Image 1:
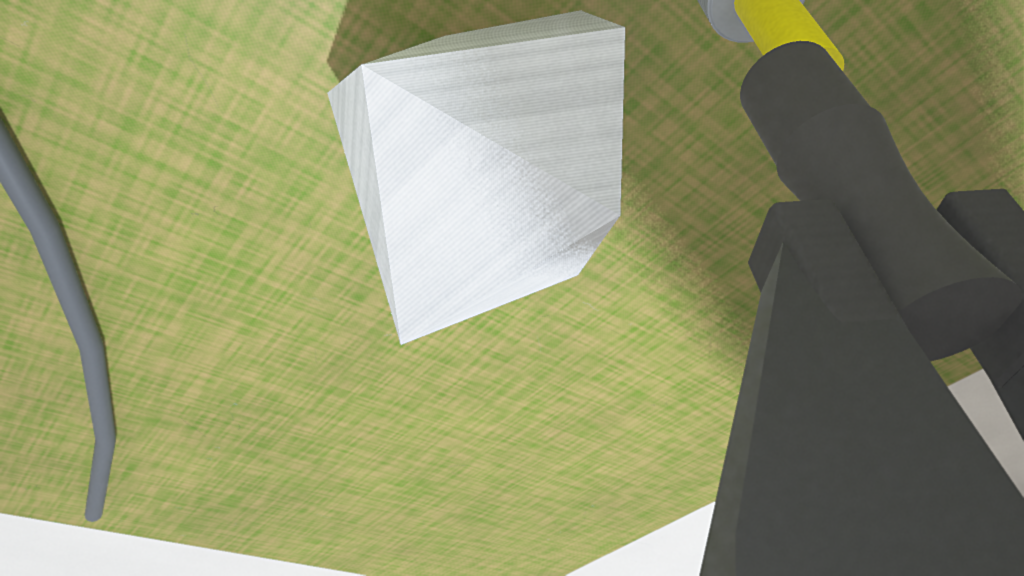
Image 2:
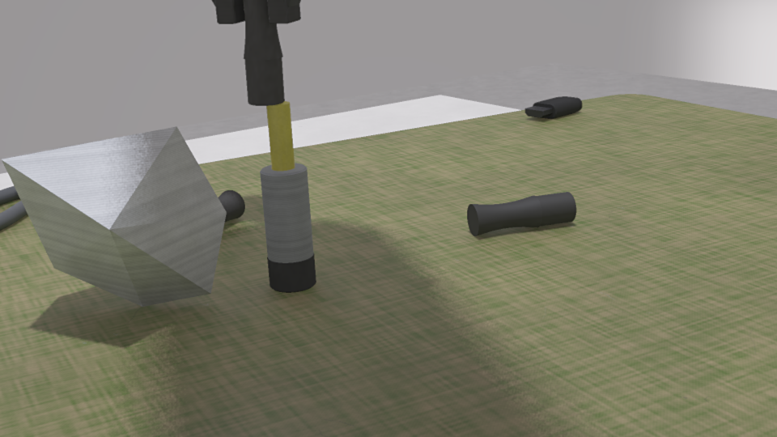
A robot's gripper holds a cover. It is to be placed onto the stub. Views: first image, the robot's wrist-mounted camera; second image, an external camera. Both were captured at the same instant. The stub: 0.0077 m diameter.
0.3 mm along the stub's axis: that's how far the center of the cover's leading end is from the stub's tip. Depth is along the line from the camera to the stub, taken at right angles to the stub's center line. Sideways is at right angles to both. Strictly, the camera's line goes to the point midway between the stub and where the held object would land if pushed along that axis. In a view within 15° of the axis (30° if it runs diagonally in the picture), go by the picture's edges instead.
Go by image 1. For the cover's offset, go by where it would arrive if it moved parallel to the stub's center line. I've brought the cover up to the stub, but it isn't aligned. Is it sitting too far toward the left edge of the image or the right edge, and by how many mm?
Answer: The left edge, 3.3 mm

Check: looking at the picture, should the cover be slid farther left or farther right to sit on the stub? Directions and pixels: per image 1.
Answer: Farther right

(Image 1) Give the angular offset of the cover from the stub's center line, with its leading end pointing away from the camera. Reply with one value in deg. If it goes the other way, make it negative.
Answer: -0.7

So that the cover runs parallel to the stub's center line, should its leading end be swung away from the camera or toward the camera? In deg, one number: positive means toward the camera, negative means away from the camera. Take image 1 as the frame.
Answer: -0.7

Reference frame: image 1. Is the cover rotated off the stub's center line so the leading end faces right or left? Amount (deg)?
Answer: left, 0.8°
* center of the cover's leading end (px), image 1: (784, 81)
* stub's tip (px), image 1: (813, 74)
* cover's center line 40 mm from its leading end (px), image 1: (942, 316)
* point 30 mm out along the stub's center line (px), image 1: (924, 233)
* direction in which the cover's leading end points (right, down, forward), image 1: [-0.11, -0.74, 0.66]
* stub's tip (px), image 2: (277, 103)
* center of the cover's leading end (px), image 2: (266, 102)
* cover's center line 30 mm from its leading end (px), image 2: (259, 9)
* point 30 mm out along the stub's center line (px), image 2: (270, 9)
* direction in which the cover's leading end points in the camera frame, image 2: [0.03, 0.95, 0.30]
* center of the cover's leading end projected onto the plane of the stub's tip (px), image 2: (266, 103)
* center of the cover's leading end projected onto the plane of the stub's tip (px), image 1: (783, 80)
